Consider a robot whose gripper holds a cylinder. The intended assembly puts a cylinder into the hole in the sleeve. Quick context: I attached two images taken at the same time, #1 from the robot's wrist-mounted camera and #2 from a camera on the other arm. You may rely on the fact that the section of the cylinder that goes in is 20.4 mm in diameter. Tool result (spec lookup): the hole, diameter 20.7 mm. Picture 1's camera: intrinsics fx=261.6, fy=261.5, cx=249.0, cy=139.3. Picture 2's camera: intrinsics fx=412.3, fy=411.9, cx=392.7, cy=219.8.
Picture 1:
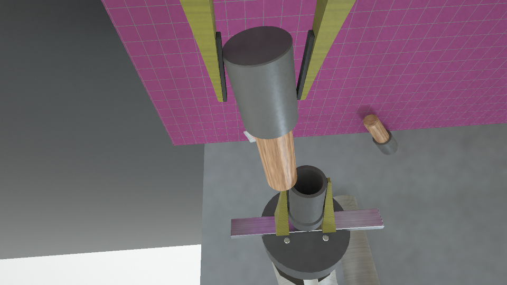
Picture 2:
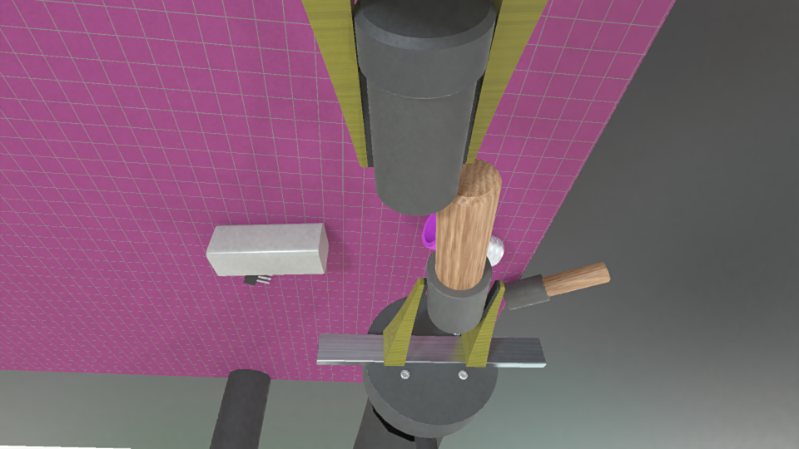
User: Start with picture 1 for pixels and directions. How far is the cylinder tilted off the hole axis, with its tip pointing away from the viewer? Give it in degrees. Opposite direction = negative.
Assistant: 1
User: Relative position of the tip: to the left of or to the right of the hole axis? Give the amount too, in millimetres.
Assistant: left, 16.9 mm
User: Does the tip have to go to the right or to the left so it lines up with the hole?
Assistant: right
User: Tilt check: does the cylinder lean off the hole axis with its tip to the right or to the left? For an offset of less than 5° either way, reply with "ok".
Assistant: ok
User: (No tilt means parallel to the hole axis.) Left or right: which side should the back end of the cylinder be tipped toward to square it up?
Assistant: Right
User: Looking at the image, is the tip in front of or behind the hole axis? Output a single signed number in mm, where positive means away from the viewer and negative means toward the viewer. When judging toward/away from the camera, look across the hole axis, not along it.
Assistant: 0.4
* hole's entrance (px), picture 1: [307, 180]
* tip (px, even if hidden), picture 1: [282, 179]
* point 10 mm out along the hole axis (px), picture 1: [308, 172]
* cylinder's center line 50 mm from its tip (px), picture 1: [272, 131]
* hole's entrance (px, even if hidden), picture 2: [416, 182]
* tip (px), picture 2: [469, 176]
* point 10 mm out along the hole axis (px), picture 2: [415, 202]
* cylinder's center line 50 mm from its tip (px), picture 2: [460, 256]
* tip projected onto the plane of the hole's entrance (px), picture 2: [469, 174]
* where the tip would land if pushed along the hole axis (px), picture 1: [282, 179]
